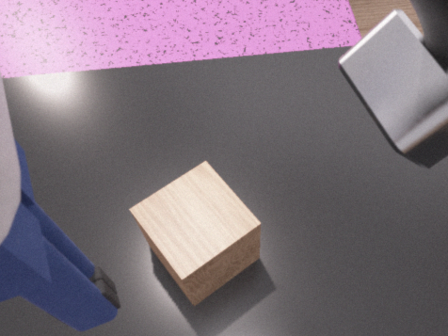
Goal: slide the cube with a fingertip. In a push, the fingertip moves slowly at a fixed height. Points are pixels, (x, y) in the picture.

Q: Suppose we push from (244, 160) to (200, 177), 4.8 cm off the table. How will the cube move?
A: It slides, and turns counterclockwise by about 20° (seen from above).
